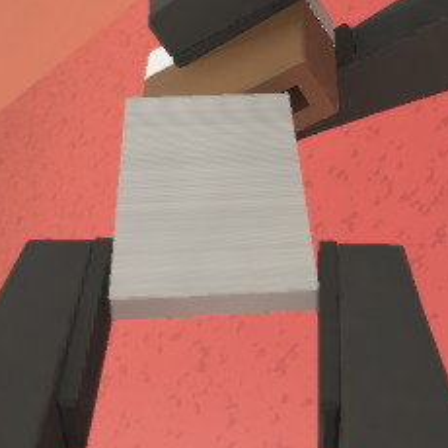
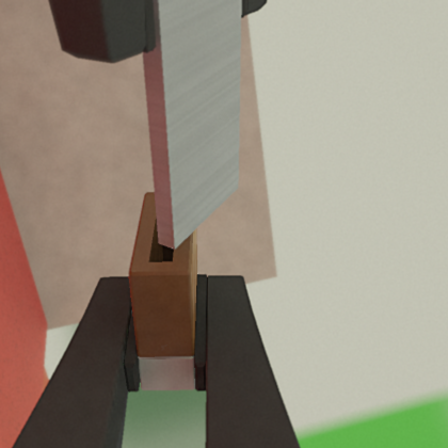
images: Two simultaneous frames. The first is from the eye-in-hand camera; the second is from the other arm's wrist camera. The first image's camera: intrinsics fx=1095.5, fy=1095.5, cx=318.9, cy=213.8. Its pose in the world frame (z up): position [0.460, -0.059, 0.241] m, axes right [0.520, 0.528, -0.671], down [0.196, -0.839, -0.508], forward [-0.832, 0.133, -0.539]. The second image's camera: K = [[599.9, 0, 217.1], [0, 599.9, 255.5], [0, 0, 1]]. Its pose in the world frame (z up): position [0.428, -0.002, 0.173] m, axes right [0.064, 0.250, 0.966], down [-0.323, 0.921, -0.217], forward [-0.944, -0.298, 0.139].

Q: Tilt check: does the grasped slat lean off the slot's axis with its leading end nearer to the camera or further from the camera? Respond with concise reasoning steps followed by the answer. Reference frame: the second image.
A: Leading end at (201, 214)
30 mm back along its center line: (195, 21)
If it were straight, that would be at (195, 15)
The difference has a component of 4.4 px nearer to the camera
At about 1.69 px/mm, that's 4.4 / 1.69 = 2.6 mm
Its tail end leans asin(2.6 / 30) = 5° that way, so its leading end points further from the camera
=> Further
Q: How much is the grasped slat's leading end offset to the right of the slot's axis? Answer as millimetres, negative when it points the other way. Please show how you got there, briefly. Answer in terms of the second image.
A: Leading end at (201, 214), slot at (165, 227)
Gap along the axis ≈ 2.2 mm
Pushed straight in, it lands at (201, 226)
Its miss has a component of 36.3 px to the right
Scale that way ≈ 6.22 px/mm
Offset = 36.3 / 6.22 = 5.8 mm
=> 5.8
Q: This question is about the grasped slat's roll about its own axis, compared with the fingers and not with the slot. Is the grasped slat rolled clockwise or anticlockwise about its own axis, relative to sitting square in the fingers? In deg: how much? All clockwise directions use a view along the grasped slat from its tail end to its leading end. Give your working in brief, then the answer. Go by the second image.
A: Across its leading end, its midline runs from (193, 212) to (208, 217)
Square in the fingers, that would run from (193, 212) to (208, 217)
So it's rolled about 0°
=> 0°
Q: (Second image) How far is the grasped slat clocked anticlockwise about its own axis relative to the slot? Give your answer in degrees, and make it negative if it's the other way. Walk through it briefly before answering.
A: Across its leading end, its midline runs from (193, 212) to (208, 217)
Matched to the slot, that would run from (192, 214) to (210, 214)
So it's rolled about 31° clockwise
=> -31
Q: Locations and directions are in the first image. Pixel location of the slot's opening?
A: (234, 129)
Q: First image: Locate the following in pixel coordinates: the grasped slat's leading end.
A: (208, 105)
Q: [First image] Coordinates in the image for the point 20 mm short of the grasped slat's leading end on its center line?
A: (211, 197)
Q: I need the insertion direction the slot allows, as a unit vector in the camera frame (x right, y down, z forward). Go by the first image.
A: [-0.02, -0.62, 0.79]
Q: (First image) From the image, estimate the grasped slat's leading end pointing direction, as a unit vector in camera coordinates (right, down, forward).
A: [-0.10, -0.58, 0.81]
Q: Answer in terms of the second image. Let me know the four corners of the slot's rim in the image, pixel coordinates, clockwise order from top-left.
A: (158, 198), (179, 197), (172, 262), (148, 262)
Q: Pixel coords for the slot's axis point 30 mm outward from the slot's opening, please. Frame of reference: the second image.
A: (152, 33)
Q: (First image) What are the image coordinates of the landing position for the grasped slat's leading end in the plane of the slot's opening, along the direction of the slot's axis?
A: (209, 95)
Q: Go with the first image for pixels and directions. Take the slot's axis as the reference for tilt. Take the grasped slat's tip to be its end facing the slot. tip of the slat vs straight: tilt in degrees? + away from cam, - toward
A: +3°
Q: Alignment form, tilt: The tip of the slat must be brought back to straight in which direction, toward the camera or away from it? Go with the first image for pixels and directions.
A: The tip must be brought back 3° toward the camera.
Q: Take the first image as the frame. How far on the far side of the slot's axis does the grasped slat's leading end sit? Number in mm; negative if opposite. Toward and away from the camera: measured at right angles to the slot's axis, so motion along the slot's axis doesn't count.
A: -4.7
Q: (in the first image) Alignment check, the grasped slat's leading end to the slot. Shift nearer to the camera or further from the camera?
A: Further
